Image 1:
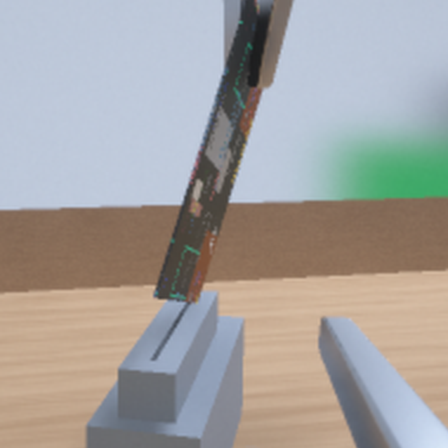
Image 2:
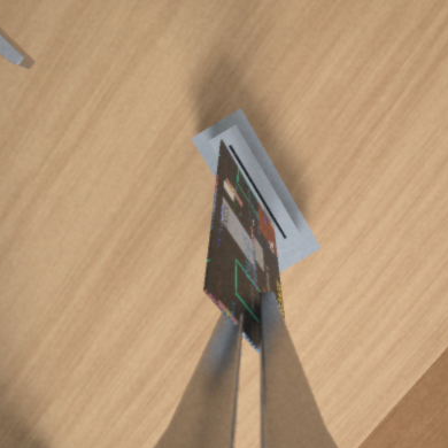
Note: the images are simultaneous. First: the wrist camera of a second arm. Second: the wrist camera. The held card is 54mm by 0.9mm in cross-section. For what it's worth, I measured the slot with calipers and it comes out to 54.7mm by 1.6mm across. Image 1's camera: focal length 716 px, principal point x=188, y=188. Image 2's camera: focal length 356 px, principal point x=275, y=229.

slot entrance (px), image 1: x=175, y=324
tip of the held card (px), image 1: x=177, y=301
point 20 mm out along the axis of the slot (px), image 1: x=175, y=259
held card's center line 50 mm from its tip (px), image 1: x=228, y=138
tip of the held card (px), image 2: x=249, y=188
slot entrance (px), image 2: x=258, y=193
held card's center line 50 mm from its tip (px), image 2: x=252, y=260
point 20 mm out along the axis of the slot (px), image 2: x=262, y=200
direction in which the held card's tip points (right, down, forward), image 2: [-0.07, -0.61, 0.79]
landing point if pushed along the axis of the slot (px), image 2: x=248, y=185
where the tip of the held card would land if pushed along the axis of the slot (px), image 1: x=177, y=332
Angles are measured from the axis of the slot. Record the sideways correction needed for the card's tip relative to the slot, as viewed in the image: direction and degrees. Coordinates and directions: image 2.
Left, 2°
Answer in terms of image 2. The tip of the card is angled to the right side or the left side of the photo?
It is angled to the right side.
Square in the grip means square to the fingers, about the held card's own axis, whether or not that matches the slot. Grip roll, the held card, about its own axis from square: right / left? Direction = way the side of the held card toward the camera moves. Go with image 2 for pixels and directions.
left
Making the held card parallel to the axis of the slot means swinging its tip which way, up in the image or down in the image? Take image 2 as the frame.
down
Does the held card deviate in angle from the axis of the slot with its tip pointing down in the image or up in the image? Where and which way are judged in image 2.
up
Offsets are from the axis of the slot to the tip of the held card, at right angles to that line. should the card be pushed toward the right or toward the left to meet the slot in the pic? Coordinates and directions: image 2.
toward the right
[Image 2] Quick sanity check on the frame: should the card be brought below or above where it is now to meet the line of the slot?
Below
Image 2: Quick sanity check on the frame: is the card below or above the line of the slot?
Above
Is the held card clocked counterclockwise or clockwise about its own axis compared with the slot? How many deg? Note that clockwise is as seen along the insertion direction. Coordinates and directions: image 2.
clockwise, 4°
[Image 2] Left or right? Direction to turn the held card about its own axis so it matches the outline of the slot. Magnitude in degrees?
left, 4°
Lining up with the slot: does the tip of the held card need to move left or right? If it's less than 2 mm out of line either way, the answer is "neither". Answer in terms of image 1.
neither
